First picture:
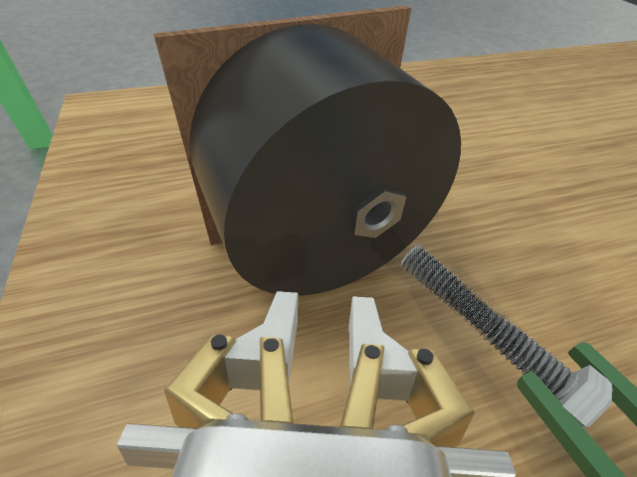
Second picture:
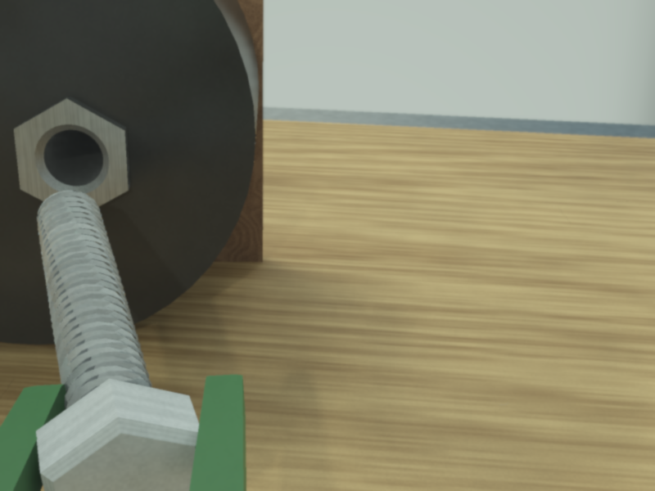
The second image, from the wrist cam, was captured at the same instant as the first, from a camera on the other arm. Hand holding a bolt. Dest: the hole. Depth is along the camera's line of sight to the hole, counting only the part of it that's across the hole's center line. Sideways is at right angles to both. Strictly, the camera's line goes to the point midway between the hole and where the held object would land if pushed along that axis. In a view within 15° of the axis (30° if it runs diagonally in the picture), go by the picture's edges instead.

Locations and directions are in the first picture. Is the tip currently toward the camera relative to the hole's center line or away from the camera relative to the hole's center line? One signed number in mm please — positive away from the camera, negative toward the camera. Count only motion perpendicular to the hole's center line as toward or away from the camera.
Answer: 8.8

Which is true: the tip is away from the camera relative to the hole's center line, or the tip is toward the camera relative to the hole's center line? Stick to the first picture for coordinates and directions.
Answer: away

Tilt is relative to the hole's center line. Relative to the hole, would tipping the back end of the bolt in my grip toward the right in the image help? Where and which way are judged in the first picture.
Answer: No

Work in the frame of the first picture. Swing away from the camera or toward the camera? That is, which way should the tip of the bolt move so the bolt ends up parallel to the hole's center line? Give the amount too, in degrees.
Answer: away, 16°
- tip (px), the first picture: [409, 255]
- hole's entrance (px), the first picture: [380, 215]
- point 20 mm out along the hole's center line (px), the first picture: [400, 240]
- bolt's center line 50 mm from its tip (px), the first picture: [490, 323]
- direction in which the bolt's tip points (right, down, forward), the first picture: [-0.67, -0.63, 0.39]
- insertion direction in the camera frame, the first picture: [-0.43, -0.67, 0.60]
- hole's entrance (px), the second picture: [72, 160]
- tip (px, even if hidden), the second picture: [68, 216]
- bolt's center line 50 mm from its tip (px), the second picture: [92, 321]
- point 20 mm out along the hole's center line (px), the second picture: [54, 181]
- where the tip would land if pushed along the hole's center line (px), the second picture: [88, 187]
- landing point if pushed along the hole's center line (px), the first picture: [384, 224]
